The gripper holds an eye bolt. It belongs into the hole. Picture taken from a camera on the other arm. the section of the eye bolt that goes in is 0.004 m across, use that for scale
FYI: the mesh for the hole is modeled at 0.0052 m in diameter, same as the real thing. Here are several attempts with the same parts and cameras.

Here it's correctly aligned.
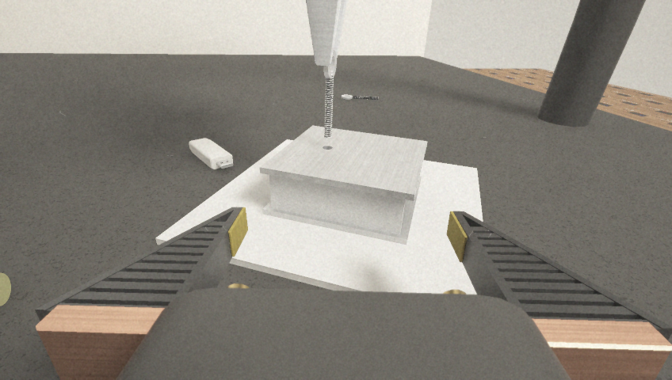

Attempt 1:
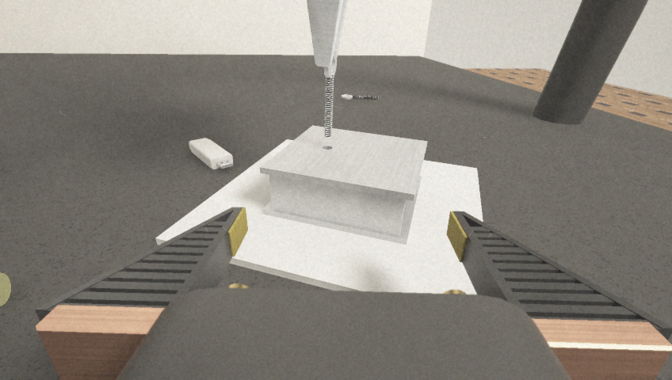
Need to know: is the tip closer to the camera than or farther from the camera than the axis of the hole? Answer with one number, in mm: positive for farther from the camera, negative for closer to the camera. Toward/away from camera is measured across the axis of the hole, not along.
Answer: 0.5
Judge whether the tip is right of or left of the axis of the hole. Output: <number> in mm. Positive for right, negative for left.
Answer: 0.1
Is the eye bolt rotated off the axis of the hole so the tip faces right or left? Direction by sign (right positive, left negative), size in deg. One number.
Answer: 0
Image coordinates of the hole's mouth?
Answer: (327, 147)

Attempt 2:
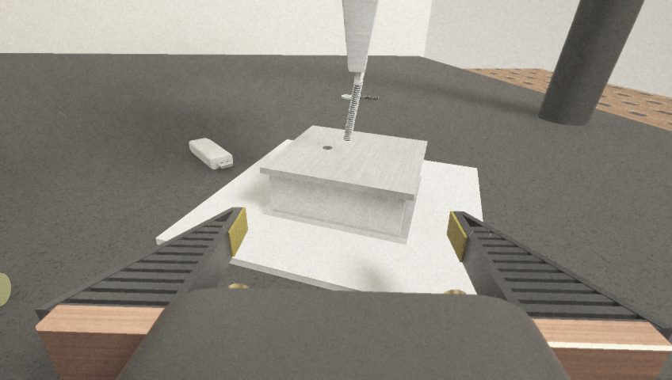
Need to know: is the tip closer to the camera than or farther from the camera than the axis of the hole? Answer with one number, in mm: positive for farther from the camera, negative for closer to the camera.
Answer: -4.1
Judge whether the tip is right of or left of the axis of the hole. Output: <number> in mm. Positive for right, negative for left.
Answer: 9.6
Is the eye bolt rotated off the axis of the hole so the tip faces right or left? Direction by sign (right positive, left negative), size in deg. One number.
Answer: -7
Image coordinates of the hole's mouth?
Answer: (327, 147)

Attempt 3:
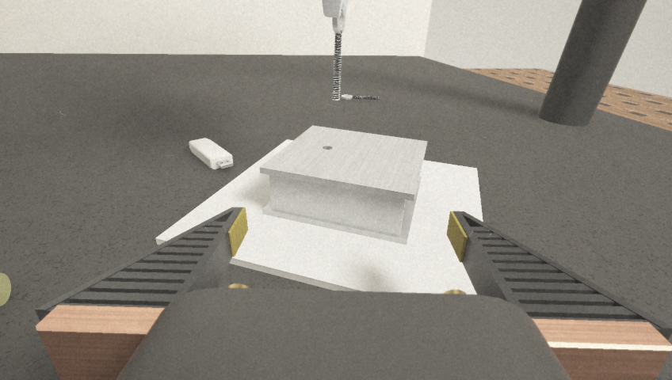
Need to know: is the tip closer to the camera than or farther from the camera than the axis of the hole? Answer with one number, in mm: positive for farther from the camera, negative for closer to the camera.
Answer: 0.3
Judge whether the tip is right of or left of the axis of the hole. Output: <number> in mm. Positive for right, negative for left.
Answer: 3.4
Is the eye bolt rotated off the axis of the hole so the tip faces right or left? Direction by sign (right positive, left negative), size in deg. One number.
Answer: 0
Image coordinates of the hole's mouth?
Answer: (327, 147)

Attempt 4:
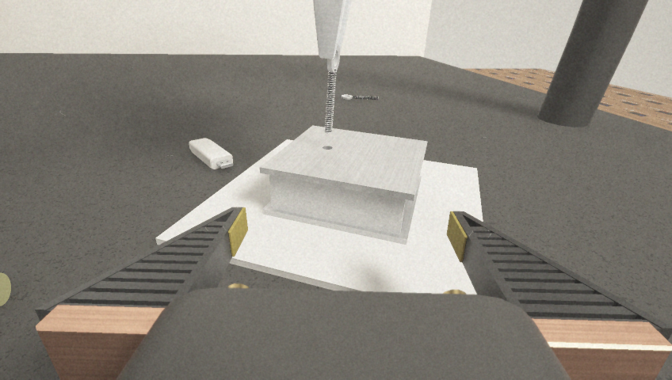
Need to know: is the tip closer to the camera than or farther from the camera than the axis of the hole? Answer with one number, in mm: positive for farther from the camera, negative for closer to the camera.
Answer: -0.3
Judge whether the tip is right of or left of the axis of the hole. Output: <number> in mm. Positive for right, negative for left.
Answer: 0.1
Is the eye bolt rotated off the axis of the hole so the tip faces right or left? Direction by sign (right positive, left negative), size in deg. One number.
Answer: -2
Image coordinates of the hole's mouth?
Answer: (327, 147)

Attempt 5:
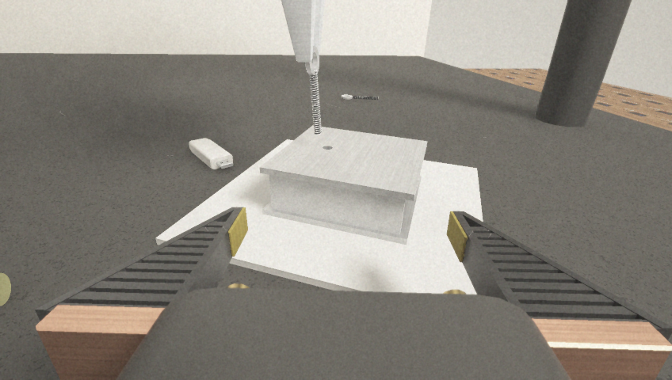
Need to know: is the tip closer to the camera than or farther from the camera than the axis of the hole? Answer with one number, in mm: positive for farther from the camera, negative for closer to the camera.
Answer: 0.7
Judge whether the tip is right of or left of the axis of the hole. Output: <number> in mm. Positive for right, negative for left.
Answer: -5.0
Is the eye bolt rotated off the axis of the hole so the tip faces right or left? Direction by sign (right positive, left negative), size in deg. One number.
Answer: 5
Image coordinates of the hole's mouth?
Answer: (327, 147)

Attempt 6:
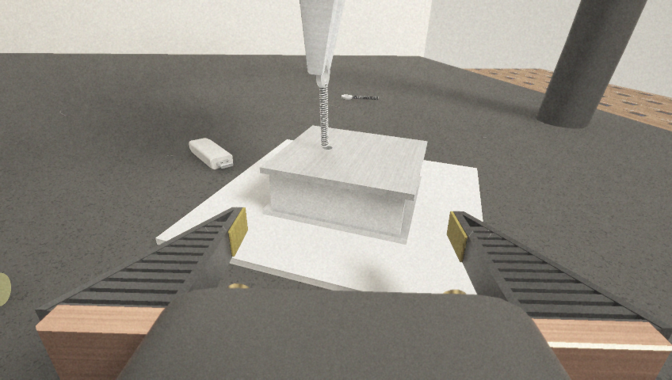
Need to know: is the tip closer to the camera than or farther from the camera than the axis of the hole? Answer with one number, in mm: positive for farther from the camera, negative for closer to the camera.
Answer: -2.3
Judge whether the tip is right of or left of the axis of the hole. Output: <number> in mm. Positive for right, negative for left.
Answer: -1.4
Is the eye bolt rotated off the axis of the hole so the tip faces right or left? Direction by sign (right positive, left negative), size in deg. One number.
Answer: 3
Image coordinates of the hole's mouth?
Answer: (327, 147)
